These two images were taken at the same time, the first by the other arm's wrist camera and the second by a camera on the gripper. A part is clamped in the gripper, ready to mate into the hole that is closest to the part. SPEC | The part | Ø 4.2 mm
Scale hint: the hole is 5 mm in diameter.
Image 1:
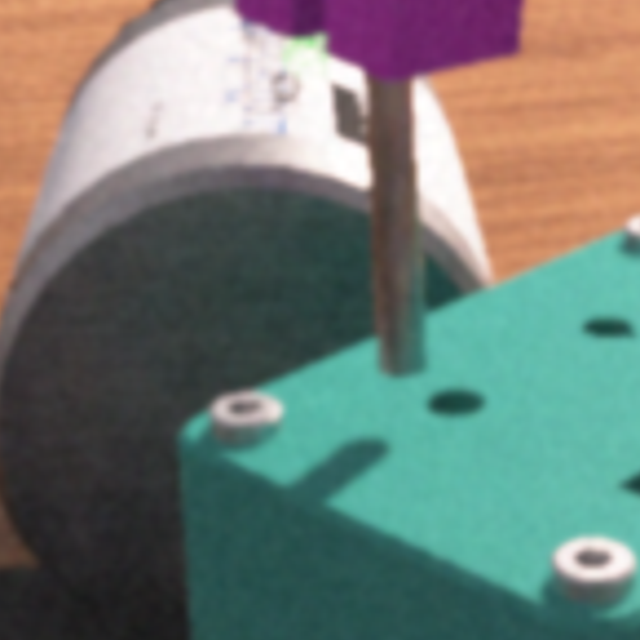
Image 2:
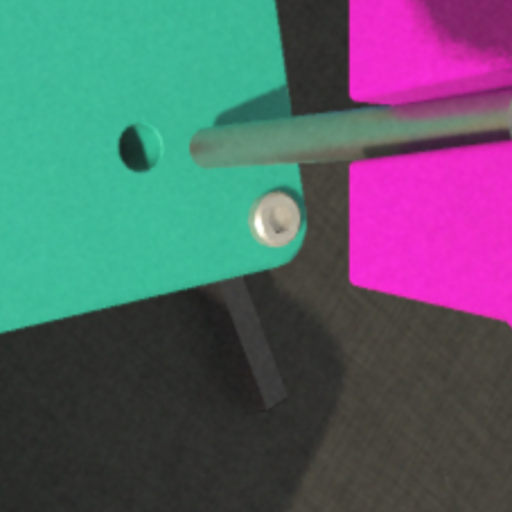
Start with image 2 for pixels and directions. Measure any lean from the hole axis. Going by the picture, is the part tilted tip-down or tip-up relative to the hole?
tip-up

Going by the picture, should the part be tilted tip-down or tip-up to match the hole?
tip-down

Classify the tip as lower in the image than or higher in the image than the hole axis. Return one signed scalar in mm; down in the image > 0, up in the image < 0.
1.1

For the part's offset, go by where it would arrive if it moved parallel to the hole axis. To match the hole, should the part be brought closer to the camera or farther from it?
Closer

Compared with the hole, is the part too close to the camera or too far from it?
Too far

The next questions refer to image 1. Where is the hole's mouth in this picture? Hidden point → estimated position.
[454, 402]

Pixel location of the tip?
[402, 367]

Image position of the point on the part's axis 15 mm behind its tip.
[394, 196]

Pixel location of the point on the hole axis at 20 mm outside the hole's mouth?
[449, 181]

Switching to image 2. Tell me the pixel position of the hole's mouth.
[140, 147]

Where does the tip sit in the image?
[206, 148]

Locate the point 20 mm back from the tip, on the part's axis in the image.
[330, 136]

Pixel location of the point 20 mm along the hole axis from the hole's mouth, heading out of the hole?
[248, 129]

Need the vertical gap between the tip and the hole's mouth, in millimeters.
4.7

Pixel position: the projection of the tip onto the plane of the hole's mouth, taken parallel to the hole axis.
[183, 151]

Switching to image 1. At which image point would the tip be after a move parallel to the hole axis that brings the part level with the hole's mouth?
[404, 418]
